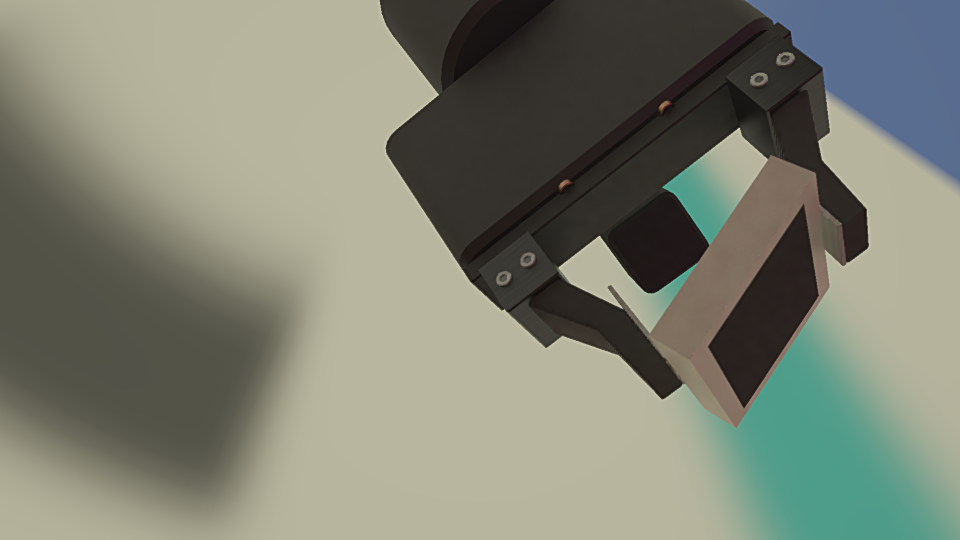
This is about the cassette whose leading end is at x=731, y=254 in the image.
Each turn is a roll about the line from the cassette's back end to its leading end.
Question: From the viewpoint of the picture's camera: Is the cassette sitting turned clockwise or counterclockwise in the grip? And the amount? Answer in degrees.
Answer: counterclockwise, 20°
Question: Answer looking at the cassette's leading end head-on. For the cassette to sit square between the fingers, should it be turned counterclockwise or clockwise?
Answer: clockwise
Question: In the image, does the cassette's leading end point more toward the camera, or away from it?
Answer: toward
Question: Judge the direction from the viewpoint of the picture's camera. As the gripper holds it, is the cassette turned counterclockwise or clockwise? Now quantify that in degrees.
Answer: counterclockwise, 20°
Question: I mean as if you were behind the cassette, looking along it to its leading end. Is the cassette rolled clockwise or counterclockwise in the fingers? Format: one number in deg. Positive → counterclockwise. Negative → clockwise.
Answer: -20
